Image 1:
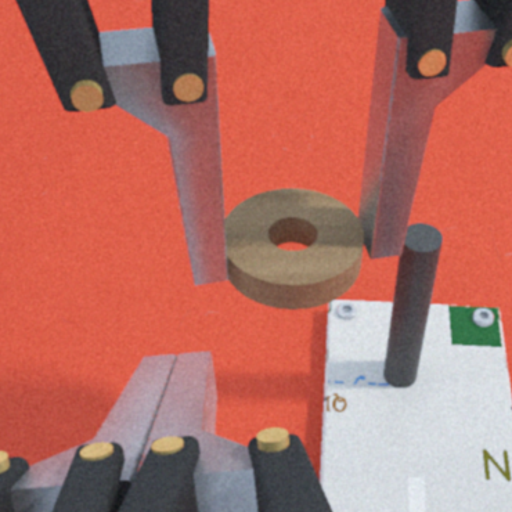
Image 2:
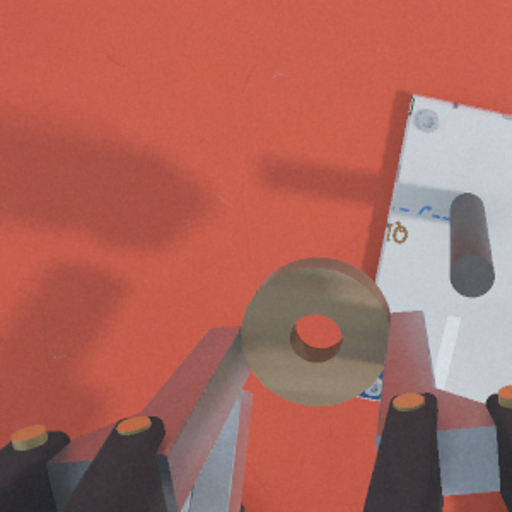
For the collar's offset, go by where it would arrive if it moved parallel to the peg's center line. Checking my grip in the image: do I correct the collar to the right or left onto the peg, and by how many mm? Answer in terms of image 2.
Right, 29.2 mm
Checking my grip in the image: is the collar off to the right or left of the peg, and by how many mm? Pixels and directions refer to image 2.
Left, 29.2 mm
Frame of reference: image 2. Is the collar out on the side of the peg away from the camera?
Yes
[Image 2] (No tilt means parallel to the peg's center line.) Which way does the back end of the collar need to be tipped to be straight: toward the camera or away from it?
The back end needs to be tipped away from the camera.
